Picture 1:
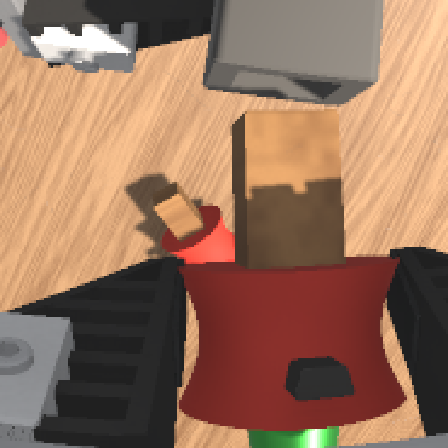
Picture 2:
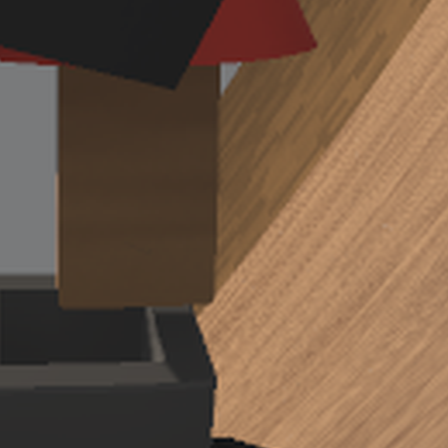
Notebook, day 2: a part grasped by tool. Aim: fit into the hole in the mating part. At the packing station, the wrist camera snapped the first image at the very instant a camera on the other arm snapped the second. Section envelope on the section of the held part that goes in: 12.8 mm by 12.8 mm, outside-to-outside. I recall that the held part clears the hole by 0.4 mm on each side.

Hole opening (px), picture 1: (283, 86)
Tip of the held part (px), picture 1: (282, 116)
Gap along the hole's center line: 3.4 mm
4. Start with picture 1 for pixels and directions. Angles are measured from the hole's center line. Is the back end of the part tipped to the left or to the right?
right
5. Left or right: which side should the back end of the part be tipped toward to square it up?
Left
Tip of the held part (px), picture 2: (130, 284)
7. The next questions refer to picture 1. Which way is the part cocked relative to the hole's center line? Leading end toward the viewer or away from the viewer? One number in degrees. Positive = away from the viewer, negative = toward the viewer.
-1
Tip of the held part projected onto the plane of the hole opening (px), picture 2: (129, 317)
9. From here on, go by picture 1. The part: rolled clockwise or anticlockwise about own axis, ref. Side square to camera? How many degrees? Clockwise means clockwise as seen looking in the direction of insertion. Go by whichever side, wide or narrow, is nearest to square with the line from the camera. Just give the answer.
11° clockwise
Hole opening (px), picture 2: (77, 324)
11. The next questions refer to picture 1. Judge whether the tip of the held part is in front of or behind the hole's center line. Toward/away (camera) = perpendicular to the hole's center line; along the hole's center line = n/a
Behind
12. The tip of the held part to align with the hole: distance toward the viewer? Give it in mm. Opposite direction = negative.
4.8
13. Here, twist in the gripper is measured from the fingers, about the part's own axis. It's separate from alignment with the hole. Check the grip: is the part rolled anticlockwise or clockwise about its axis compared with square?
Clockwise
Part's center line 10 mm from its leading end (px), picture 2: (132, 175)
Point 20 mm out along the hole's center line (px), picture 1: (266, 229)
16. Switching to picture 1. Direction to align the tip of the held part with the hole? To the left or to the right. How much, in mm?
0.3 mm left
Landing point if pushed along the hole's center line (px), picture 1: (285, 93)
